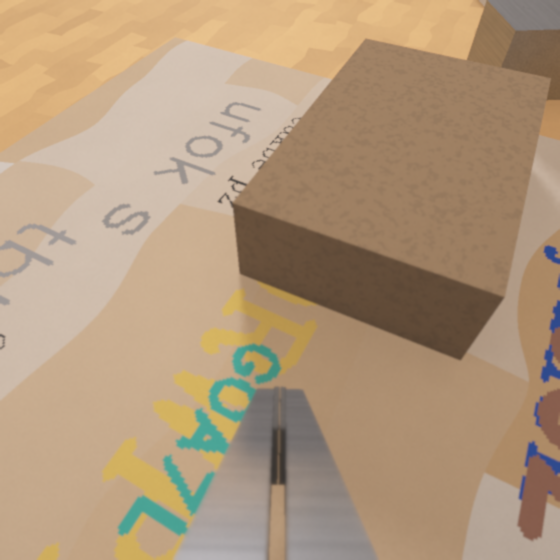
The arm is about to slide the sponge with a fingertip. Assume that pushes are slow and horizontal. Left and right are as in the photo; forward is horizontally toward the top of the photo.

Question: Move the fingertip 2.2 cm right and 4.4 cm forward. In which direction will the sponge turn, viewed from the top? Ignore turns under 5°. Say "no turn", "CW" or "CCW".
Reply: no turn

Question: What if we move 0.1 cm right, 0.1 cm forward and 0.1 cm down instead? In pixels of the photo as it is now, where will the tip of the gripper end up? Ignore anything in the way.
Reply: [284, 410]
